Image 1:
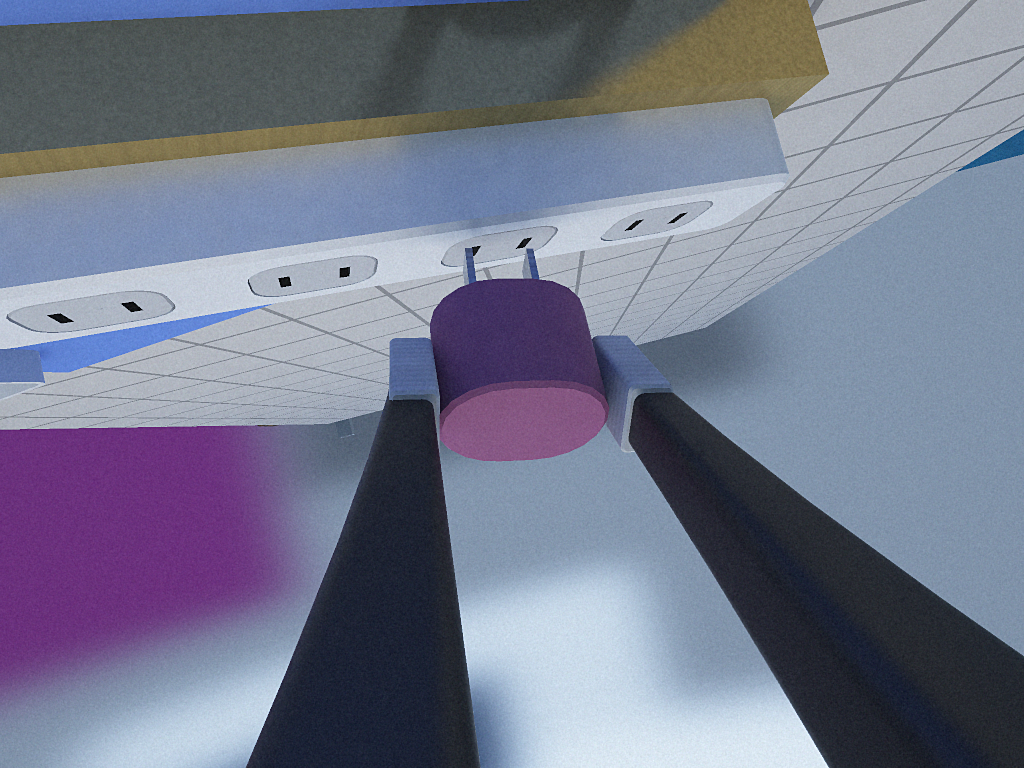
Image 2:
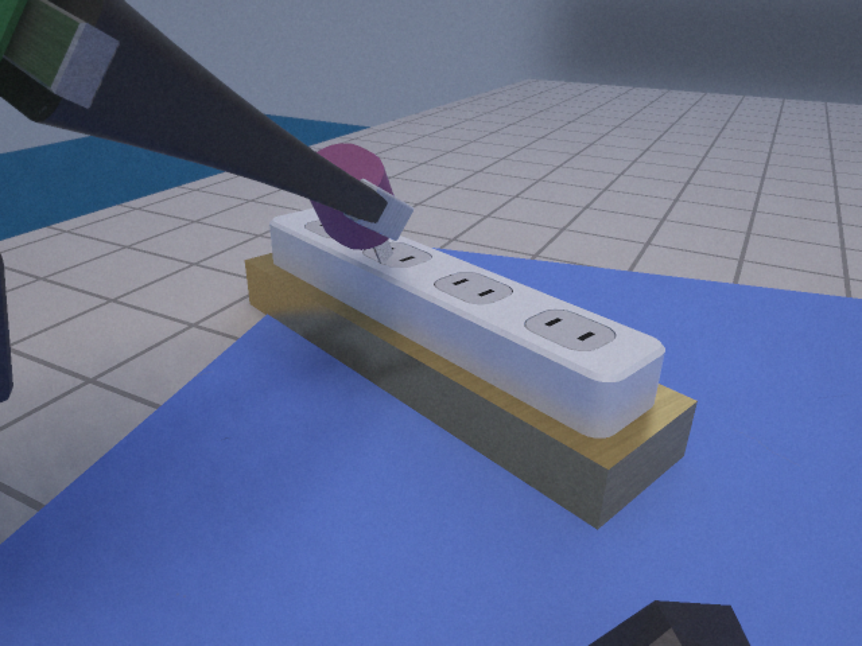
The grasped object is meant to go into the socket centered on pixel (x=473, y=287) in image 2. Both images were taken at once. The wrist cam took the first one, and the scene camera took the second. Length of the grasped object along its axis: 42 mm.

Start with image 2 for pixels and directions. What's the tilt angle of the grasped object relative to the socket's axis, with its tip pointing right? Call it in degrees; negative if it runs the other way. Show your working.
Tip at (375, 251)
10 mm back along its center line: (367, 234)
If it were straight, that would be at (374, 226)
The difference has a component of 5.7 px left
At about 2.73 px/mm, that's 5.7 / 2.73 = 2.1 mm
Its rear end leans asin(2.1 / 10) = 12° that way, so its tip points right
Answer: 12

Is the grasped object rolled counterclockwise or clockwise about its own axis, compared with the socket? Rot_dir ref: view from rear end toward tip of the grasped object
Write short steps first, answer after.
Across its tip, its midline runs from (369, 256) to (380, 245)
Matched to the socket, that would run from (369, 256) to (380, 246)
So it's rolled about 2° counterclockwise
Answer: Counterclockwise

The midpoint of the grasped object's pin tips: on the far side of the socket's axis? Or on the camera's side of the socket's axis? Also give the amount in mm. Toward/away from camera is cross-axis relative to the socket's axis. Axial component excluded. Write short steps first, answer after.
Image 2: tip at (375, 251), socket at (473, 287)
Image 1: tip at (497, 258), socket at (315, 277)
Let g be the gap along the axis, d the offset away from image 2's camera, and s the offset to the right in image 2
s ≈ -36.3 mm
In image 2 it looks 11.8 mm out along the axis: 0.91 g + 0.41 d + 0.03 s = 11.8
In image 1 it looks 36.8 mm across the axis (right is positive): 0.71 d - 0.7 s = 36.8
Solving: g = 6.9 mm, d = 16.0 mm
Answer: Far side, 16.0 mm

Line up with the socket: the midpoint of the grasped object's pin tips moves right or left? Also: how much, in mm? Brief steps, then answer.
Tip at (375, 251), socket at (473, 287)
Gap along the axis ≈ 7.1 mm
Pushed straight in, it lands at (375, 268)
Its miss has a component of 97.8 px left
Scale that way ≈ 2.7 px/mm
Offset = 97.8 / 2.7 = 36.2 mm
Answer: Right, 36.2 mm

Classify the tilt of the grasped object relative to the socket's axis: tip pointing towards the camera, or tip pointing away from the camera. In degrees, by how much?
Away, 30°
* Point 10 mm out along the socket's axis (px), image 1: (325, 321)
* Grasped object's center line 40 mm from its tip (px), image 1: (522, 416)
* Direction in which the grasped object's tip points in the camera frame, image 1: [-0.12, -0.80, 0.59]
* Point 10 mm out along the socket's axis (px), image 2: (474, 261)
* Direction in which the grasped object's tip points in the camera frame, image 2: [0.19, 0.52, 0.83]
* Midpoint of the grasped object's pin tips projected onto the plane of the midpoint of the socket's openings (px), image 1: (489, 226)
